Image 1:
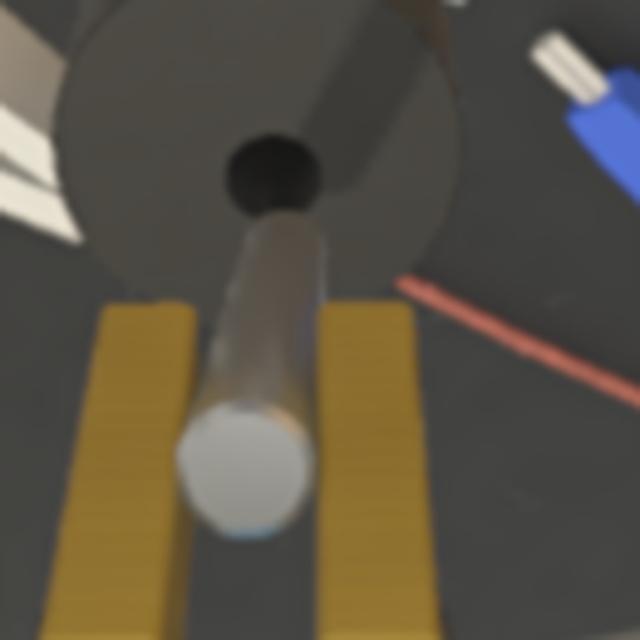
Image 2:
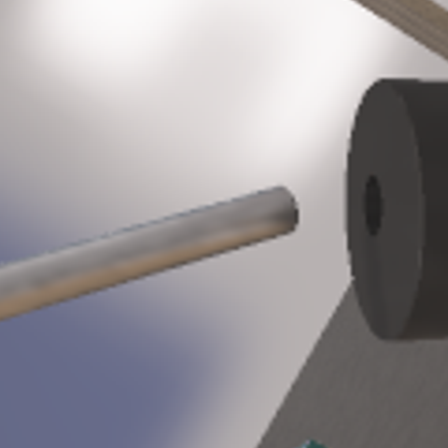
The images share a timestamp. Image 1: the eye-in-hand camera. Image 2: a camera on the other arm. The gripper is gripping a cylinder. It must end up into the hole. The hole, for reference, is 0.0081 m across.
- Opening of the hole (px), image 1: (273, 178)
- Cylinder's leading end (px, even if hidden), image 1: (284, 251)
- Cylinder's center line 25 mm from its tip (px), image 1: (274, 310)
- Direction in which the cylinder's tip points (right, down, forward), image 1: [0.02, -0.14, 0.99]
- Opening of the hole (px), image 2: (373, 205)
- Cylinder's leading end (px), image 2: (288, 208)
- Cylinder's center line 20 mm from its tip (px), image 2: (143, 250)
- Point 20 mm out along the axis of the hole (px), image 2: (218, 209)
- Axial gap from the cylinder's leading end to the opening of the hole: 10.8 mm
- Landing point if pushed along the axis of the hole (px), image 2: (370, 206)
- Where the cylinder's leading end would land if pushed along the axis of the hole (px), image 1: (286, 188)

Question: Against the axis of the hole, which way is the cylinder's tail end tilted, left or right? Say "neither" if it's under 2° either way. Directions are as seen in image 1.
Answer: neither

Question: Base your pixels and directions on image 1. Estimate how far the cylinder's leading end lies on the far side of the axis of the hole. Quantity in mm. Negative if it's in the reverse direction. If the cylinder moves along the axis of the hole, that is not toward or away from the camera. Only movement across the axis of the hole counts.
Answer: 0.8

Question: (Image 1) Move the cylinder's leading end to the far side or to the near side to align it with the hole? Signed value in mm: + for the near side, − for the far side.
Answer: 0.8

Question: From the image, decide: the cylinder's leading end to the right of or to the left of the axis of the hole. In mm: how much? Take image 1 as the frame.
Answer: 1.1 mm right

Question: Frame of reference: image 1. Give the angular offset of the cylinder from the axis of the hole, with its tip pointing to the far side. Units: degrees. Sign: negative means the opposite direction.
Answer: 19

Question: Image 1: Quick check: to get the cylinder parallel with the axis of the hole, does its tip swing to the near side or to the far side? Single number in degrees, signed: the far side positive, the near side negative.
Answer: -19

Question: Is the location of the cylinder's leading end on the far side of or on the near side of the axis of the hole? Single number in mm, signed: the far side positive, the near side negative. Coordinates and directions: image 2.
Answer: 1.4
